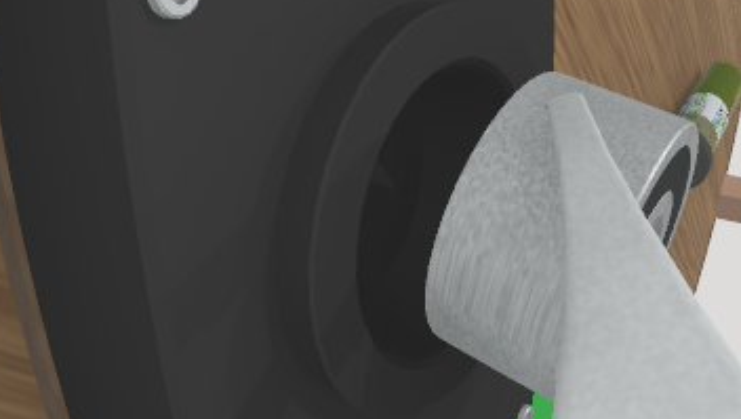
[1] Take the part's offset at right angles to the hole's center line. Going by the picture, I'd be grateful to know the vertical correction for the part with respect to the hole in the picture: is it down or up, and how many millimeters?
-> Down, 2.5 mm

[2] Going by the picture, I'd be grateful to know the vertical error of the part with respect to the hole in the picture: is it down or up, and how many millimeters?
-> Up, 2.5 mm

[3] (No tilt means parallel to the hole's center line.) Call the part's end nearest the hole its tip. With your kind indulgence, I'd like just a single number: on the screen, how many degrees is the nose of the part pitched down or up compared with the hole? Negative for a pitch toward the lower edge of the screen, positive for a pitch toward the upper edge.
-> +11°

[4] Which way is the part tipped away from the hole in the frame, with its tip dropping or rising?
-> rising

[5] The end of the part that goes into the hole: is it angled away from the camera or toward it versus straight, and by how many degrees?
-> Toward the camera, 5°

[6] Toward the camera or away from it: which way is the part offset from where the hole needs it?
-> Away

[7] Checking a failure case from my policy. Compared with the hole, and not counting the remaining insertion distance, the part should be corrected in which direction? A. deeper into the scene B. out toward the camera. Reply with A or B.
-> B

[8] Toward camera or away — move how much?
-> 6.3 mm toward the camera.
